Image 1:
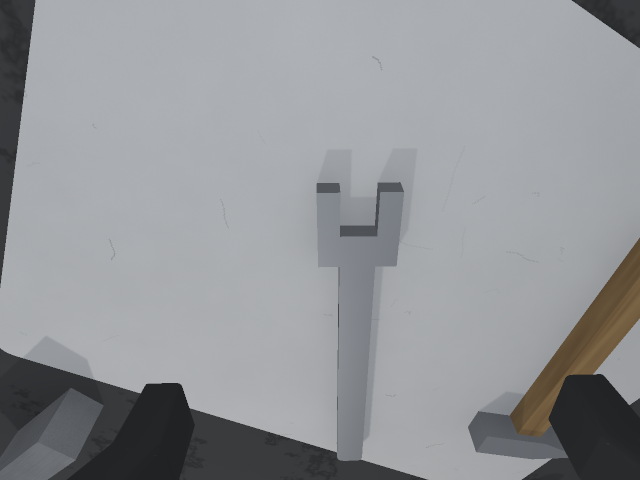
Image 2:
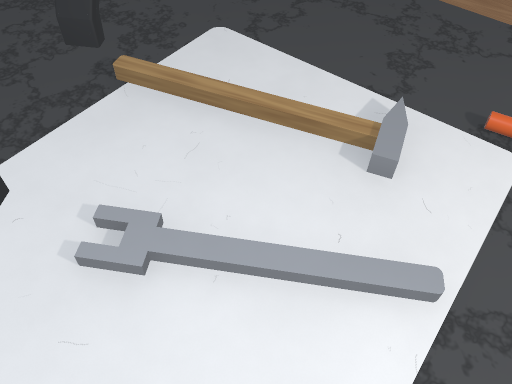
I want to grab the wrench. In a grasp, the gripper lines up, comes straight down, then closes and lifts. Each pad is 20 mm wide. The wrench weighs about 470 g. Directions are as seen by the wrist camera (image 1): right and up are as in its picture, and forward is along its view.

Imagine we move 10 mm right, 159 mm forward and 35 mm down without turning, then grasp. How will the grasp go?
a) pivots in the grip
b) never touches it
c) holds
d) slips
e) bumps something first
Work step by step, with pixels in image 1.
Open fingertips: [280, 362] and [433, 359]
Their height above the table: 7 mm
Way in: clear.
The fingers overlap it by 4 mm from their tips.
Width at the pads: 19 mm
Once gripped, the pads press on it head-on.
Weight: about 470 g
Center of mass: [353, 339], 19 mm horizontally from the middle of where it's gripped
The pads can hold that.
Answer: c

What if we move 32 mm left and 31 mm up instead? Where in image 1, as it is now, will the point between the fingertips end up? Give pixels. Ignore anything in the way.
[256, 290]

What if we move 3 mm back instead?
[372, 407]

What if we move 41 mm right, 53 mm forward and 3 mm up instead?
[455, 344]

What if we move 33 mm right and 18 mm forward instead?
[465, 380]
